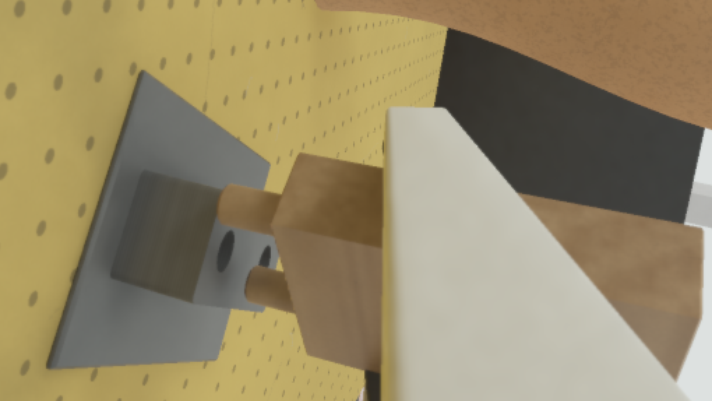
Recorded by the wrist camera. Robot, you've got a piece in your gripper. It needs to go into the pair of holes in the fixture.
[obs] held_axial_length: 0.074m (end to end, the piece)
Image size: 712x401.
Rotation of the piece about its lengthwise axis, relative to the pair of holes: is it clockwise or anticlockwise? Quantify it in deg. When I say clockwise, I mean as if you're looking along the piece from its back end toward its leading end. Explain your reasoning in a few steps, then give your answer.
Across its leading end, its midline runs from (231, 261) to (244, 230)
Matched to the pair of holes, that would run from (233, 264) to (242, 227)
So it's rolled about 26° clockwise
Answer: clockwise, 26°
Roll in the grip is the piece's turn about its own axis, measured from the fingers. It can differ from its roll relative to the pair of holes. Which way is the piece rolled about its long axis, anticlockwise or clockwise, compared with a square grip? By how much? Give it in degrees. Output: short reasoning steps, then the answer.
Across its leading end, its midline runs from (231, 261) to (244, 230)
Square in the fingers, that would run from (230, 255) to (245, 235)
So it's rolled about 25° anticlockwise
Answer: anticlockwise, 25°
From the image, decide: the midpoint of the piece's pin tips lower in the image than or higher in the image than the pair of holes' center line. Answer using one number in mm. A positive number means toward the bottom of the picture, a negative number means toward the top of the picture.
-1.8
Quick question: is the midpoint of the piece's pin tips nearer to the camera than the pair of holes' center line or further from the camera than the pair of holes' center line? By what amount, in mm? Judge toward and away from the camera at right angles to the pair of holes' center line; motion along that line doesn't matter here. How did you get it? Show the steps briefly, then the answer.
Leading end at (238, 245), pair of holes at (246, 257)
Gap along the axis ≈ 2.4 mm
Pushed straight in, it lands at (226, 242)
Its miss has a component of 23.3 px nearer to the camera
Scale that way ≈ 1.6 px/mm
Offset = 23.3 / 1.6 = 14.6 mm
Answer: nearer, 14.6 mm
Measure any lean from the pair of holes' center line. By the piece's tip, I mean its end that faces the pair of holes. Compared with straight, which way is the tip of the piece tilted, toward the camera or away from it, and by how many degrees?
Away from the camera, 2°
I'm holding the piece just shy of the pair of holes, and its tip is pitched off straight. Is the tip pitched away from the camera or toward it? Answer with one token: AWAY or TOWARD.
AWAY
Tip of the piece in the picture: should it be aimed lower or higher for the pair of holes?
higher
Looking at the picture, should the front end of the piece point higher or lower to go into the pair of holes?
higher
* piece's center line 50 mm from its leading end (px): (514, 310)
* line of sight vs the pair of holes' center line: 73°
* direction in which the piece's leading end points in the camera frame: [-0.93, -0.14, 0.35]
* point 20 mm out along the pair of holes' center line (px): (340, 284)
